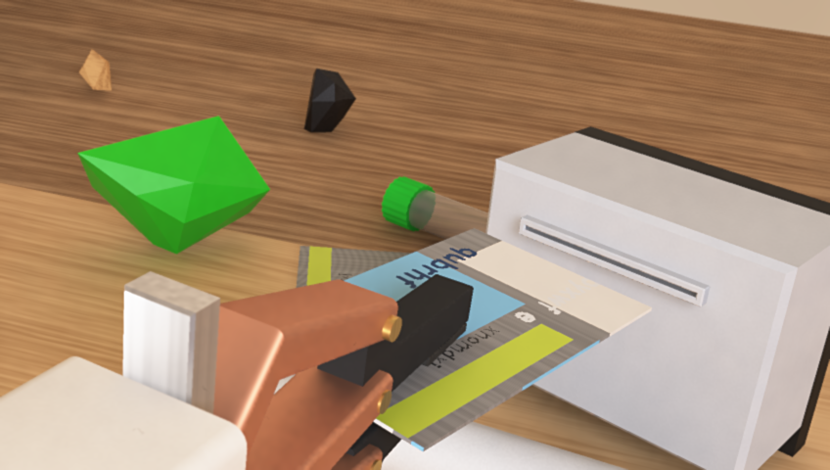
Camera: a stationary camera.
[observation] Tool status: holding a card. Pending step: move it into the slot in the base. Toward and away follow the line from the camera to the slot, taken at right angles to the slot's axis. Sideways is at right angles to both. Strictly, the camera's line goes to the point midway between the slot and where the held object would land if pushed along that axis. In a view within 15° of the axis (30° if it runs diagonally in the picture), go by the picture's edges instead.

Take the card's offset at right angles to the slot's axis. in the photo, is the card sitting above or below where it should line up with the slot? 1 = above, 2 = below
1
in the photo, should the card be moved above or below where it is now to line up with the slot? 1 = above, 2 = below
2
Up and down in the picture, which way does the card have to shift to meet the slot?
Down
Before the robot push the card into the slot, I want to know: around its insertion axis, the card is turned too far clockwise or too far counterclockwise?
Too far clockwise
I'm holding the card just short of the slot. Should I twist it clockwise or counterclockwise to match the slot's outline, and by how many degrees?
Counterclockwise, 2 degrees.
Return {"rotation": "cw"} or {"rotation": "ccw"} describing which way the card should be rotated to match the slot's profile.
{"rotation": "ccw"}
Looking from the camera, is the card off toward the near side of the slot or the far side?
Near side
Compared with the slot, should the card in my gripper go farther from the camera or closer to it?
It should go farther from the camera.
